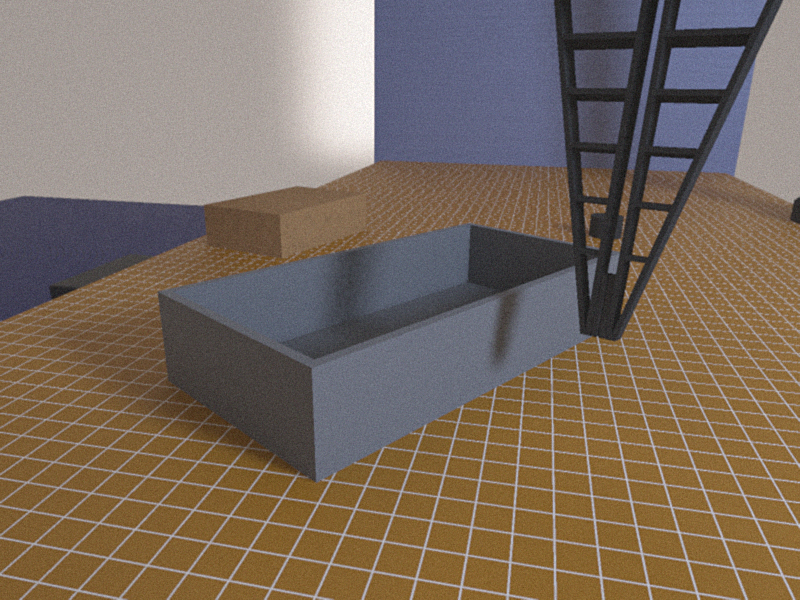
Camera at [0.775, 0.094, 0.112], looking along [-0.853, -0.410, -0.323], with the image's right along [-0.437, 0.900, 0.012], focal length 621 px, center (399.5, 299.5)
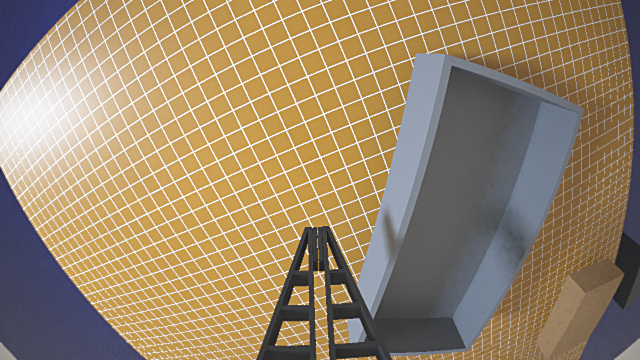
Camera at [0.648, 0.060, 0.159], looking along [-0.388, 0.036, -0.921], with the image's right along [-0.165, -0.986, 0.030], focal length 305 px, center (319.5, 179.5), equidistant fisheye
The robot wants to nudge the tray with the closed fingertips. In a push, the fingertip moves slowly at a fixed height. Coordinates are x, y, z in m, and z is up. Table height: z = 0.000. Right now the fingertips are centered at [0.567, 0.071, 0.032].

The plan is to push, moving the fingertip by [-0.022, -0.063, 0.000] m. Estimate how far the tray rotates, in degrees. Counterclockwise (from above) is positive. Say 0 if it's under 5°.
0

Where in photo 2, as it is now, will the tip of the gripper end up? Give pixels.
[437, 244]
